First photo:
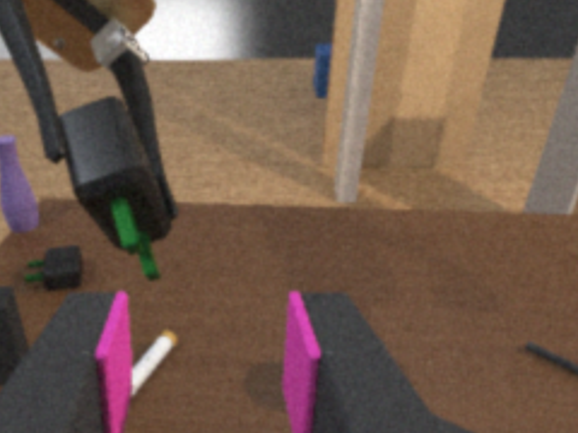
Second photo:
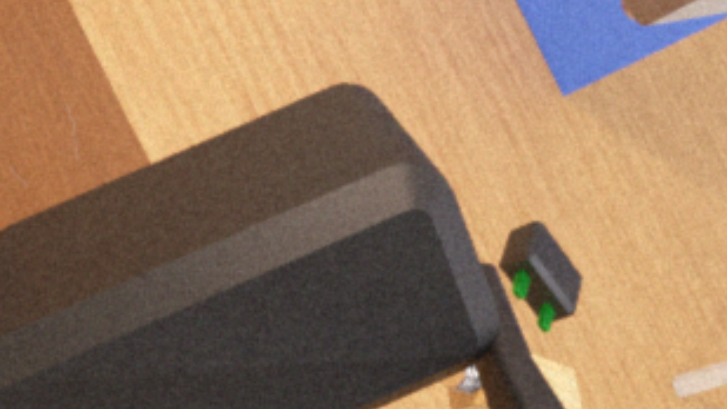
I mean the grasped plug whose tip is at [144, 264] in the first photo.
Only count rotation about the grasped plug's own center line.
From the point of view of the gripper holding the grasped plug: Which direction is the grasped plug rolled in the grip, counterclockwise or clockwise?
counterclockwise

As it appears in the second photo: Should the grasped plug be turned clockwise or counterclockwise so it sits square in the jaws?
clockwise
